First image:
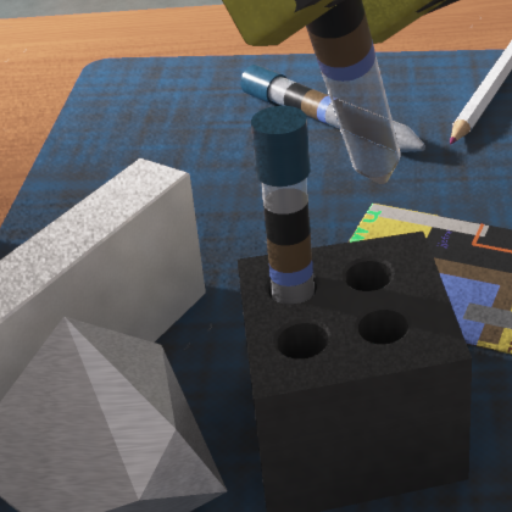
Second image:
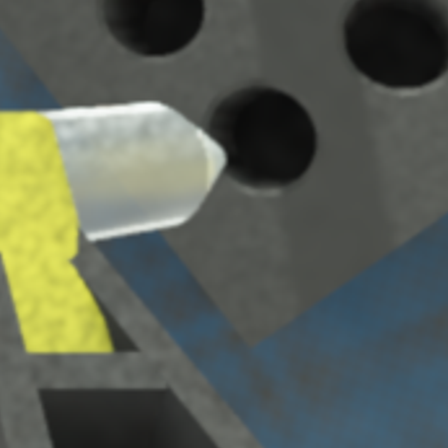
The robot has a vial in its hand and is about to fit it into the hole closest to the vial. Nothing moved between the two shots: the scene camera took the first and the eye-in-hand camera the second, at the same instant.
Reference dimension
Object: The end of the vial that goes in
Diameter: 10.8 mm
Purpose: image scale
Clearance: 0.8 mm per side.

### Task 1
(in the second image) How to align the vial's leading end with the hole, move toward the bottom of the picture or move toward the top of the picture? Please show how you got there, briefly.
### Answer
Tip at (211, 157), hole at (261, 137)
Gap along the axis ≈ 44.7 mm
Pushed straight in, it lands at (246, 152)
Its miss has a component of 14.6 px toward the bottom of the picture
Scale that way ≈ 8.5 px/mm
Offset = 14.6 / 8.5 = 1.7 mm
Final answer: Up
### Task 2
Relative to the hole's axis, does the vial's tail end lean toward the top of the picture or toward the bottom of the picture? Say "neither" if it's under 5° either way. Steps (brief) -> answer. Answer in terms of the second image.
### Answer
Tip at (211, 157)
20 mm back along its center line: (86, 173)
If it were straight, that would be at (188, 161)
The difference has a component of 13.8 px toward the bottom of the picture
At about 12.28 px/mm, that's 13.8 / 12.28 = 1.1 mm
Its tail end leans asin(1.1 / 20) = 3° that way, so its tip points toward the top of the picture
Final answer: neither
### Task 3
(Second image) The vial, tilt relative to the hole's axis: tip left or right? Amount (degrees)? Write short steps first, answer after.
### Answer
Tip at (211, 157)
20 mm back along its center line: (86, 173)
If it were straight, that would be at (188, 161)
The difference has a component of 106.3 px left
At about 12.45 px/mm, that's 106.3 / 12.45 = 8.5 mm
Its tail end leans asin(8.5 / 20) = 25° that way, so its tip points right
Final answer: Right, 25°
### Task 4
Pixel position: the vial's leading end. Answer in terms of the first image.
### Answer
(382, 178)
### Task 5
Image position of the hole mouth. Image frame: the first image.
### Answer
(383, 324)
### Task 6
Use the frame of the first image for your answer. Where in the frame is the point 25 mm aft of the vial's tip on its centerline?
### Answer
(364, 116)
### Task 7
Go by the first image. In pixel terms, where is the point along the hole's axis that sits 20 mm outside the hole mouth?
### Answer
(381, 259)
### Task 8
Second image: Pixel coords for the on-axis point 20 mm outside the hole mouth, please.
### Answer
(249, 138)
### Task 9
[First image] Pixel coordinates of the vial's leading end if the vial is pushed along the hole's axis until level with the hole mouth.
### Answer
(386, 330)
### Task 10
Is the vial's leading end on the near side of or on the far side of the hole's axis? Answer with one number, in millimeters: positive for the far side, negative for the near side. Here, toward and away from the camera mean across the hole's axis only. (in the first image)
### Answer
-2.3
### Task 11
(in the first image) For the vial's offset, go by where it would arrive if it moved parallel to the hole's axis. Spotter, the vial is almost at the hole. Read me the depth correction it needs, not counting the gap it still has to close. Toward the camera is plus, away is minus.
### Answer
-2.3 mm
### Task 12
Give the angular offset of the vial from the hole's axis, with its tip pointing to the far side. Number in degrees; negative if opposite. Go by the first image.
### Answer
+24
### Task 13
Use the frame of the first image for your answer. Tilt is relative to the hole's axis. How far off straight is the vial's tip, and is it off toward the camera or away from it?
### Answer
24°, away from the camera
